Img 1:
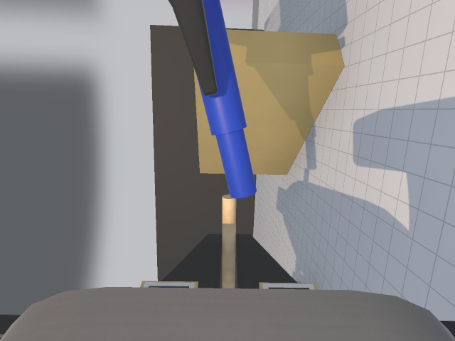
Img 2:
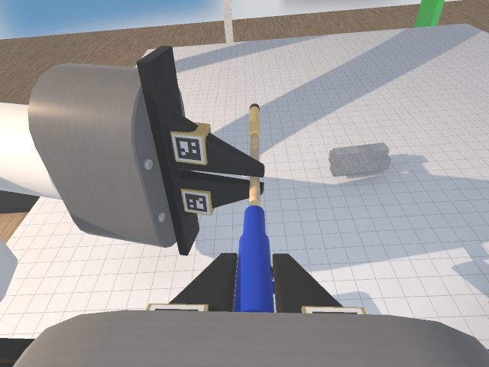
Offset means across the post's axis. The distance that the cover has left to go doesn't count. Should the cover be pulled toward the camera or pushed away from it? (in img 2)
pulled

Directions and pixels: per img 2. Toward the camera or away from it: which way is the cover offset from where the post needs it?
Away

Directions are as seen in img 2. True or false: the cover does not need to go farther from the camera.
True

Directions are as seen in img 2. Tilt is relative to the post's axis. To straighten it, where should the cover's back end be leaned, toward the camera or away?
It should be leaned away from the camera.

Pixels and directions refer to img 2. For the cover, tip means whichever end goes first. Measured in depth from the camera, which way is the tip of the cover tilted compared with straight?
Away from the camera
